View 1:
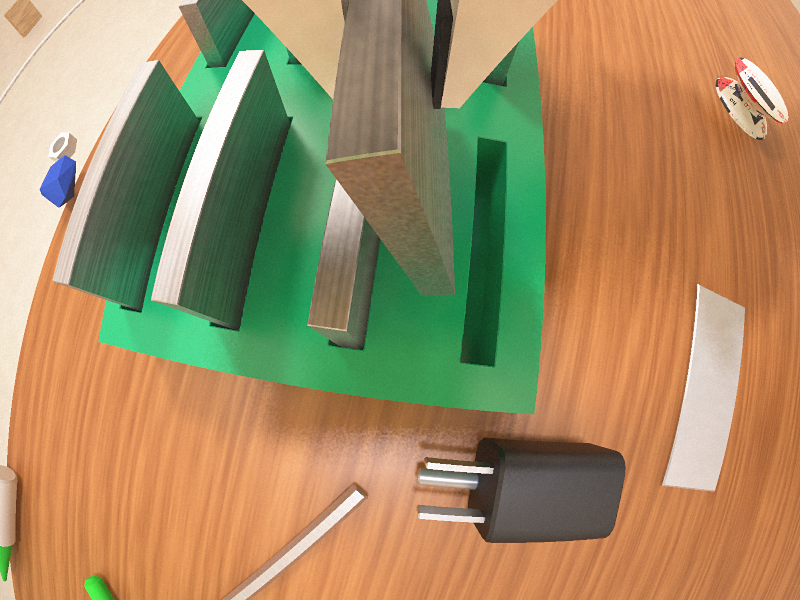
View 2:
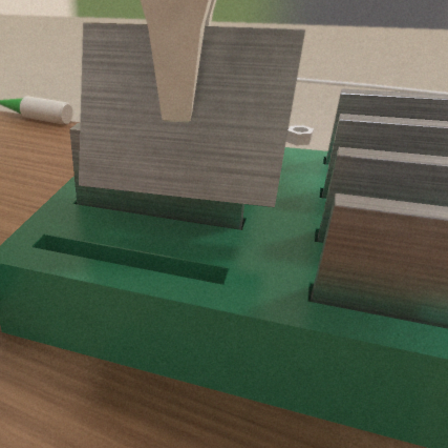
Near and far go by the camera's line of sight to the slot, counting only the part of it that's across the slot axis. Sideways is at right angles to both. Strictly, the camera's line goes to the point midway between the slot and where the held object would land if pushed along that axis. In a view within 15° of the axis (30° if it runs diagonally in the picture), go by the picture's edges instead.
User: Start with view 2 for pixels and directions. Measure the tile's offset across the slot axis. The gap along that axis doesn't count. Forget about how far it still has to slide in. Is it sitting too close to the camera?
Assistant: No
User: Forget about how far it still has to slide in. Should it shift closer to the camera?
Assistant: Yes
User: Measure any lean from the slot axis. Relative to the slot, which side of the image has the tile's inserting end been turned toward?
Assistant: Left
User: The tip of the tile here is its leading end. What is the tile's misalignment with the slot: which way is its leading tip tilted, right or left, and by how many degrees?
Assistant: Left, 5 degrees
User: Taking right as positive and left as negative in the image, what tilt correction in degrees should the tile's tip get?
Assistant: 5°
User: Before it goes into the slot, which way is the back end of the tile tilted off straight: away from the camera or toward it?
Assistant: The back end is tilted 14° away from the camera.
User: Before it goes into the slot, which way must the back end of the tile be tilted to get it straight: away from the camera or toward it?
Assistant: The back end must be tilted 14° toward the camera.
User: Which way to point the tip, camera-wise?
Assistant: Away from the camera.
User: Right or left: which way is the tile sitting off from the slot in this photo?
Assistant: right
